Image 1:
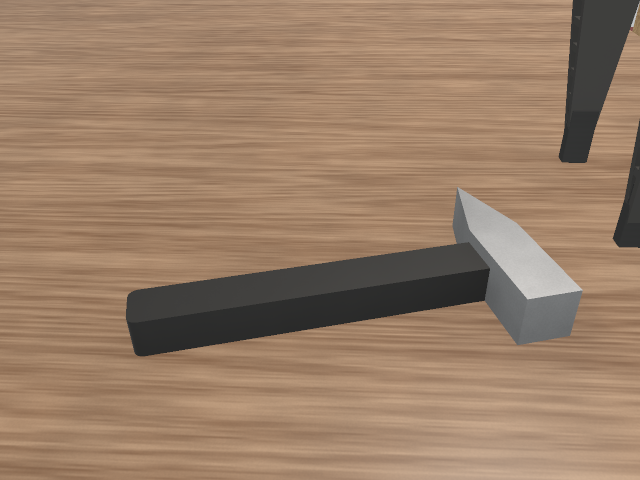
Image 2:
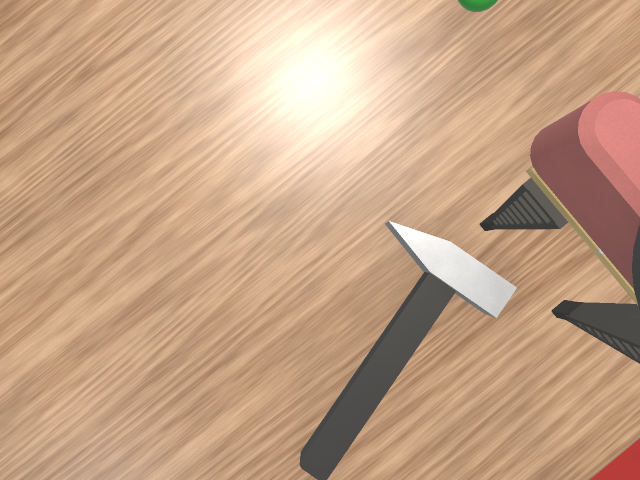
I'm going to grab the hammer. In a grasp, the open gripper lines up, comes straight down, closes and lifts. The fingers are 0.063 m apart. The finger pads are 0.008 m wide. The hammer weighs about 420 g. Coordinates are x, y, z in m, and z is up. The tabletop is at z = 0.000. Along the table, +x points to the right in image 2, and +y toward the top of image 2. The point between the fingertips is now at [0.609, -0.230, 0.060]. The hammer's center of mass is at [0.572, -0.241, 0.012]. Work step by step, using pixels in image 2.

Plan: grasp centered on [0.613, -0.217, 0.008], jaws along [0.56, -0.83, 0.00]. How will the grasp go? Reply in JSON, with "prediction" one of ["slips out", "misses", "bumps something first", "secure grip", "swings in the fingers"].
Open fingertips: [476, 210] and [527, 283]
Their height above the table: 0.008 m
Way in: clear.
Between the pads: nothing. They close 0.008 m to the side of it.
Answer: {"prediction": "misses"}
